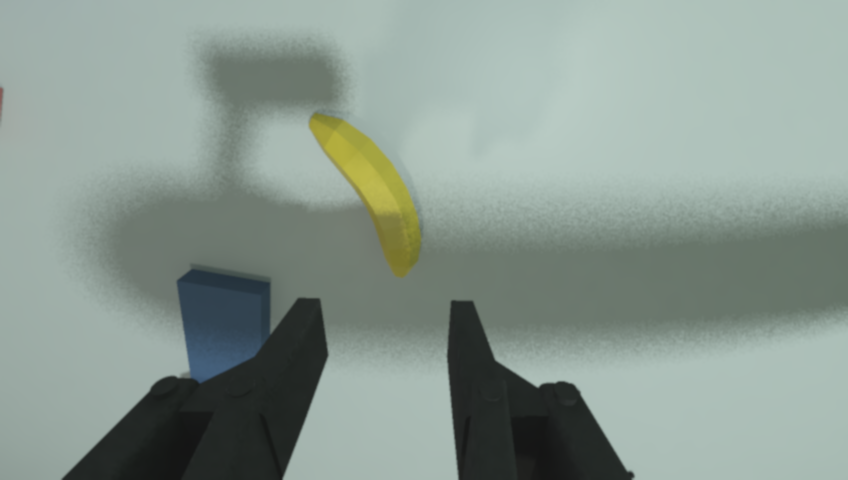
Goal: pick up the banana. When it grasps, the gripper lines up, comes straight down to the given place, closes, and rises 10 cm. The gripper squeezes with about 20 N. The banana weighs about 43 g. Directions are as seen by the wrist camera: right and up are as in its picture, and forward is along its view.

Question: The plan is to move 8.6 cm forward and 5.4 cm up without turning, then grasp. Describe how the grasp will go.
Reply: A finger hits the banana on the way in.

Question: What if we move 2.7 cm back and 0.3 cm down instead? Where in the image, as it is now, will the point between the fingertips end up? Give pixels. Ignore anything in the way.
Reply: [372, 377]

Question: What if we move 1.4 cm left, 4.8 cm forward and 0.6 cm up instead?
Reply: [369, 288]

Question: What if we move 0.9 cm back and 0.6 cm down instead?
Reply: [382, 361]

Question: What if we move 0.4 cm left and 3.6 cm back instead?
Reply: [344, 382]
